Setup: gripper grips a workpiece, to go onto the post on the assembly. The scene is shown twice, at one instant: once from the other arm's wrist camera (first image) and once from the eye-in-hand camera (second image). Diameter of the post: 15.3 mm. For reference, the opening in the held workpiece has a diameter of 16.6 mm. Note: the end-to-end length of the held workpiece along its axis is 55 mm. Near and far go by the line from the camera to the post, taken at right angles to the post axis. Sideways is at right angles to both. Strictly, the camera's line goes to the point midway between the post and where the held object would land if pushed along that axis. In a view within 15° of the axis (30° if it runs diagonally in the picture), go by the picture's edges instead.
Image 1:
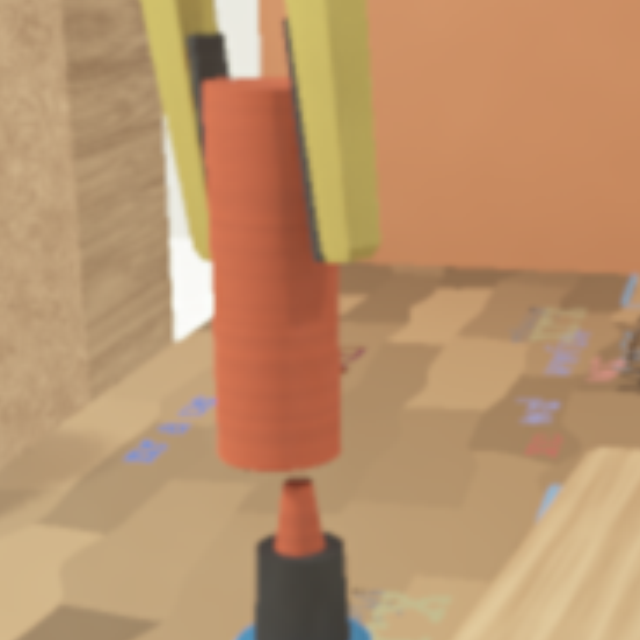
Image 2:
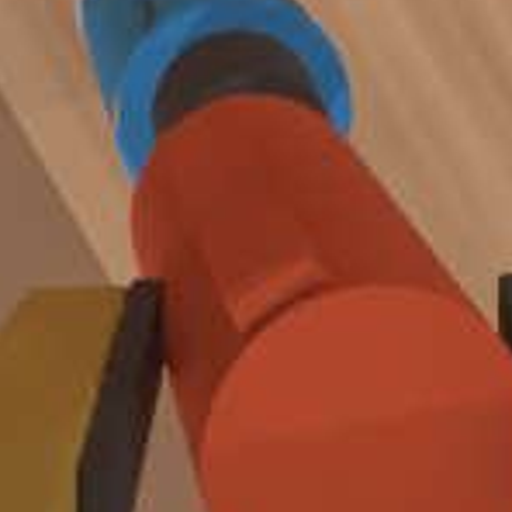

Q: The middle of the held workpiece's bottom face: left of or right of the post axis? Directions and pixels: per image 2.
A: Left
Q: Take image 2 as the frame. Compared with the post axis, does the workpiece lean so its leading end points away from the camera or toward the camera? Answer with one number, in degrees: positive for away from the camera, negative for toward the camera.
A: +1
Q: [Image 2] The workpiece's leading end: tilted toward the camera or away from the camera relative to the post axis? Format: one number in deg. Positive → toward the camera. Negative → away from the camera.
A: -1
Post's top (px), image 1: [297, 481]
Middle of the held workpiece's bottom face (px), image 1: [280, 452]
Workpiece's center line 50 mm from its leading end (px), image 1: [270, 121]
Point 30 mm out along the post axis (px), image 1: [291, 290]
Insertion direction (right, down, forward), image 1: [-0.01, 0.96, 0.29]
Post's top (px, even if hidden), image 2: [273, 182]
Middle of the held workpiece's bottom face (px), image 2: [250, 214]
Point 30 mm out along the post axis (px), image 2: [332, 288]
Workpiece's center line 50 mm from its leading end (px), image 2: [356, 426]
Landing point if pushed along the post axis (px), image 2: [243, 200]
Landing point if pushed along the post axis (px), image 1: [281, 480]
